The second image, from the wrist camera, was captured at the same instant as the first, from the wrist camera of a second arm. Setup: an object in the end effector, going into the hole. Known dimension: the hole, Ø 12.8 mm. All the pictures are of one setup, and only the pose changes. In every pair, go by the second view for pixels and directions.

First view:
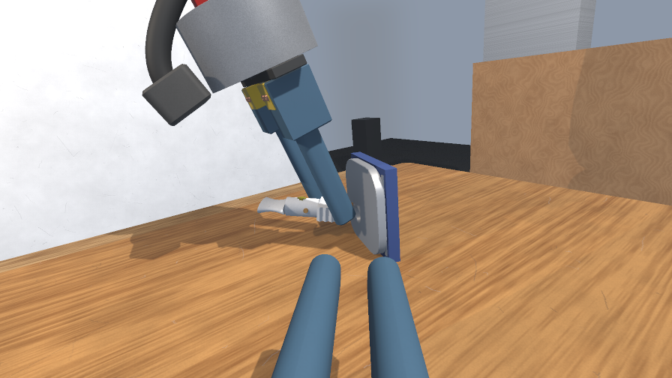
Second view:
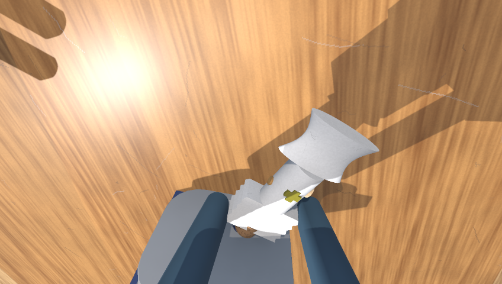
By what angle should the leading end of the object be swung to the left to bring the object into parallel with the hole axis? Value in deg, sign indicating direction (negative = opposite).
-21
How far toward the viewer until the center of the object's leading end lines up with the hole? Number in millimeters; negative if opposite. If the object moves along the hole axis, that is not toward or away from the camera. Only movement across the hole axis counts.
-4.8
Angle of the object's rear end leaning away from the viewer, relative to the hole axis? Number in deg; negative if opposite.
-5
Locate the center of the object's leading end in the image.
(244, 227)

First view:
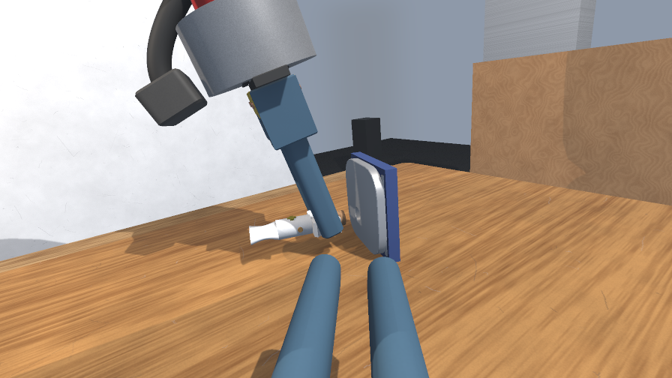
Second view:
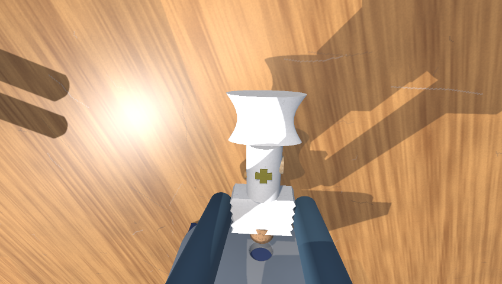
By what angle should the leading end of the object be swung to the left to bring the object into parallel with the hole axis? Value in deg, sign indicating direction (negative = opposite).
0
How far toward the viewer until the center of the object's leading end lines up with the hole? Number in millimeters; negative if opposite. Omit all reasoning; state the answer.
0.0
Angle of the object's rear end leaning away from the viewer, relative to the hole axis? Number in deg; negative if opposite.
0
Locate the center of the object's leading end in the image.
(261, 234)

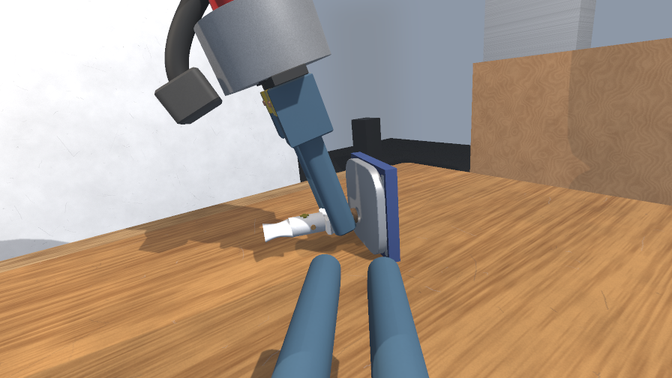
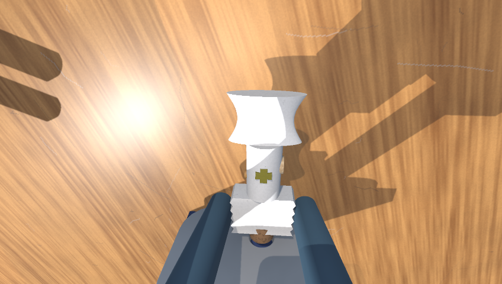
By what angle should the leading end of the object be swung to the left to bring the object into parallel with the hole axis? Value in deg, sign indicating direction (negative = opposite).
0
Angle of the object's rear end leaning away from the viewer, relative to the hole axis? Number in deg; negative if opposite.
0
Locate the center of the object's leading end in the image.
(261, 234)

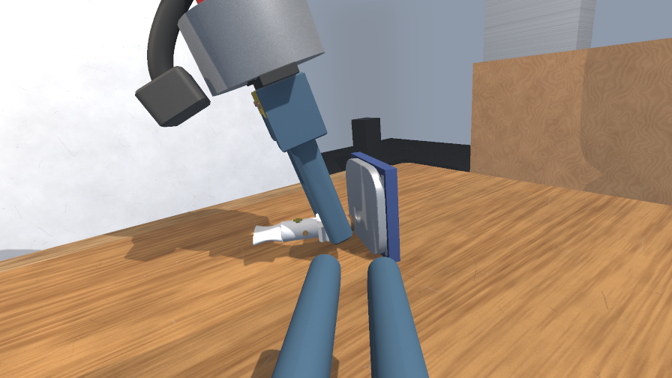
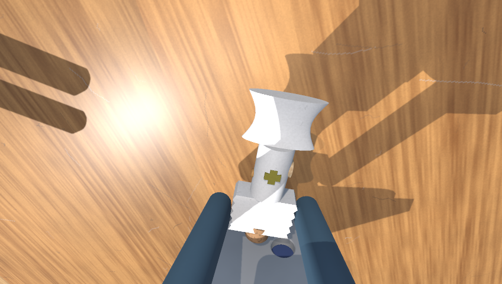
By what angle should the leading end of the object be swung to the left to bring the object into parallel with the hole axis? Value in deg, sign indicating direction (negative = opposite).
-9
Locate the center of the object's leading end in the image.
(256, 233)

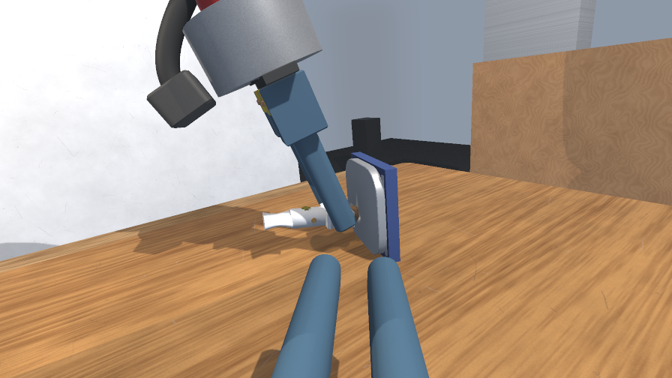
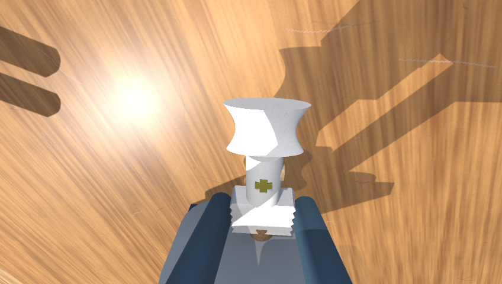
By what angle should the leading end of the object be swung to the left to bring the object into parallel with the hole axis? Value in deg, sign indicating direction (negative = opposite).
0
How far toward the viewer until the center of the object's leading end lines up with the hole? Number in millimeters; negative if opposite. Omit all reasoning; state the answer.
-1.7
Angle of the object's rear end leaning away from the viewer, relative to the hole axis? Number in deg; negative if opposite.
-6
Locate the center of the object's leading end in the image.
(261, 231)
